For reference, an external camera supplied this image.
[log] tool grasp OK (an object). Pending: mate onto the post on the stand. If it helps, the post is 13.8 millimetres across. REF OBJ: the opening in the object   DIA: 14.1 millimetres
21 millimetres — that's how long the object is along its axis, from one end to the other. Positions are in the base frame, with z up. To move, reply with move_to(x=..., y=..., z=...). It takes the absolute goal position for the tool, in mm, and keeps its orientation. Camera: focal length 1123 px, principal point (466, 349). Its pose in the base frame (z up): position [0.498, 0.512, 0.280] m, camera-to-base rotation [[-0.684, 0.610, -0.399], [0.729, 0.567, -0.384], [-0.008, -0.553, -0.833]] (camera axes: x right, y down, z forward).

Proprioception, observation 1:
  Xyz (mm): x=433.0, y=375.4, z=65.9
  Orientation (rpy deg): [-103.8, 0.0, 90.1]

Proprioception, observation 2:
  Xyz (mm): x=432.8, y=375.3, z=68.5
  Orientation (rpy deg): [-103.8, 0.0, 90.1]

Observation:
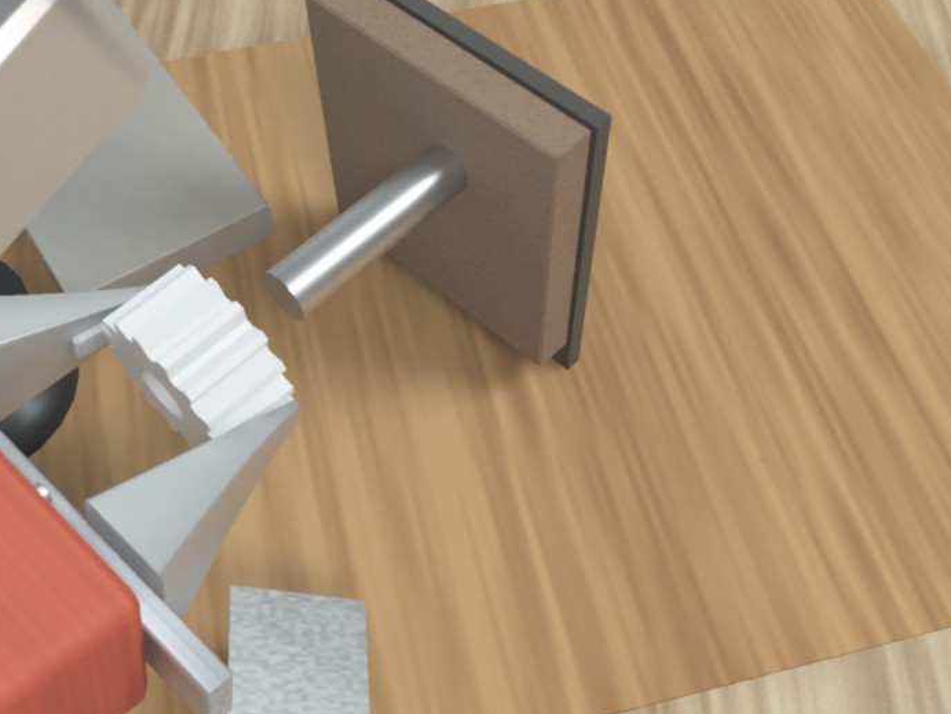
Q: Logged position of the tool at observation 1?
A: x=433.0, y=375.4, z=65.9

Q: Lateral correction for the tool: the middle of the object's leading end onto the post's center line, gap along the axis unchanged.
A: move_to(x=432.8, y=375.2, z=68.4)
